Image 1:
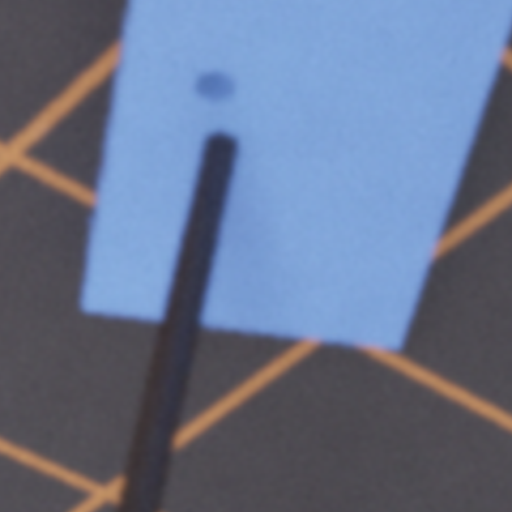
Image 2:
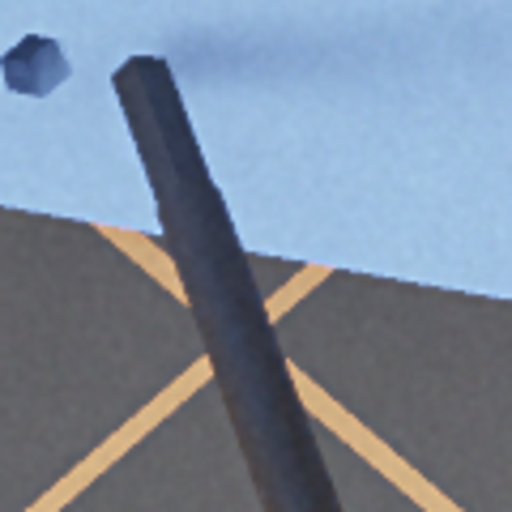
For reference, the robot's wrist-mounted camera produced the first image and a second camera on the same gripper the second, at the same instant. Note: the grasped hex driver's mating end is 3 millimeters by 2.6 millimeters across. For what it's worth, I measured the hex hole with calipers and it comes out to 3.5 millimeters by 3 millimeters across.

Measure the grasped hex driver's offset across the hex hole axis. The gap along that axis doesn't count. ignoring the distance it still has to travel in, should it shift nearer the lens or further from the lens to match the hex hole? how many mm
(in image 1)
nearer the lens, 4.3 mm
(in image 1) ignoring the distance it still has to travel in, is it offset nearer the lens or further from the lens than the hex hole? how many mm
further from the lens, 4.3 mm
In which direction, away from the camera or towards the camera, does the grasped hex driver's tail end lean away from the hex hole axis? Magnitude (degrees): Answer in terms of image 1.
Towards, 1°
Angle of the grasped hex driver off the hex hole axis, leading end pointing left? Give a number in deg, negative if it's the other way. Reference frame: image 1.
-7
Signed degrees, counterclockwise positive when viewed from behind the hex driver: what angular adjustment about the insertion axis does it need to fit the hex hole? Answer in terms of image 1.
-10
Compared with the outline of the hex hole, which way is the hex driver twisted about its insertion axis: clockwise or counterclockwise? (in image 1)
It's twisted counterclockwise.
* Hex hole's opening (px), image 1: (215, 86)
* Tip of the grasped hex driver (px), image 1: (222, 142)
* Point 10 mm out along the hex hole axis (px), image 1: (210, 184)
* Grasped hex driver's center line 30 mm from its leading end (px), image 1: (153, 442)
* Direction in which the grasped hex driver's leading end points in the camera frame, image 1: [0.14, -0.80, 0.58]
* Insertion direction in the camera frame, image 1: [0.01, -0.83, 0.56]
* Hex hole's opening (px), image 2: (36, 65)
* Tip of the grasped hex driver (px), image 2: (142, 77)
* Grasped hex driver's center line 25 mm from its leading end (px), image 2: (268, 418)
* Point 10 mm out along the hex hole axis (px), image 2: (93, 170)
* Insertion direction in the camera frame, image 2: [-0.47, -0.52, 0.72]
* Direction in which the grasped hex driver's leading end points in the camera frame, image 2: [-0.40, -0.62, 0.67]
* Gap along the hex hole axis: 1.7 mm
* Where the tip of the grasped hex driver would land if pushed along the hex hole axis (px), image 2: (132, 60)
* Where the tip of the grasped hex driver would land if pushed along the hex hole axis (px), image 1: (222, 126)
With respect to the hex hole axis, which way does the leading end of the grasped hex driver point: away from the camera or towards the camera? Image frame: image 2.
Towards
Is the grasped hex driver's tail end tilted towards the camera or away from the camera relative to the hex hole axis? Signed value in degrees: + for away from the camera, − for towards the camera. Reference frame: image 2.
+5
